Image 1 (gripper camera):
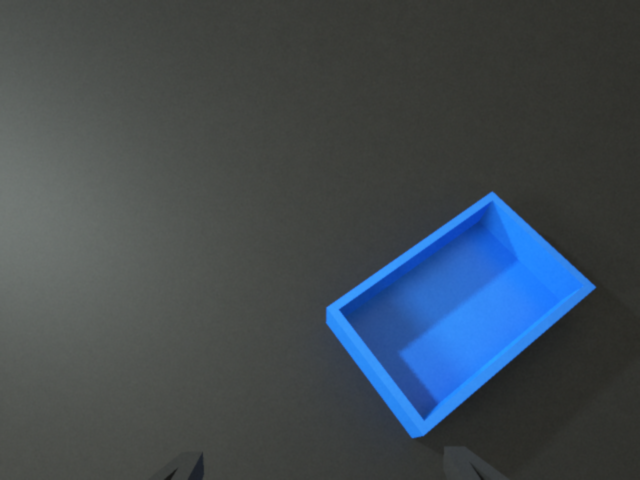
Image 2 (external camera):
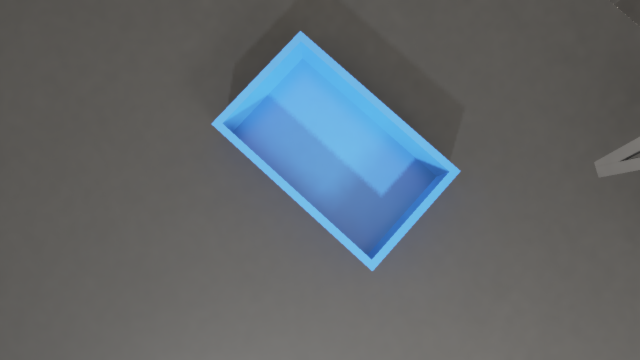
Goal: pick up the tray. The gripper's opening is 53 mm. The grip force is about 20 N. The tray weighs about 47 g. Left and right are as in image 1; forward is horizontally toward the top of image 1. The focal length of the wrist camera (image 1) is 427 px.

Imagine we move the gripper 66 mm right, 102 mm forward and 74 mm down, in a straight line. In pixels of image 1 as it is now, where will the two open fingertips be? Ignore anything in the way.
(403, 222) and (513, 220)

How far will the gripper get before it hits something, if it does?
All the way

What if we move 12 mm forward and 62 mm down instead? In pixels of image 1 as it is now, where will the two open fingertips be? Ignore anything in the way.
(250, 423) and (396, 420)

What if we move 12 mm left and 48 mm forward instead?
(181, 263) and (376, 260)
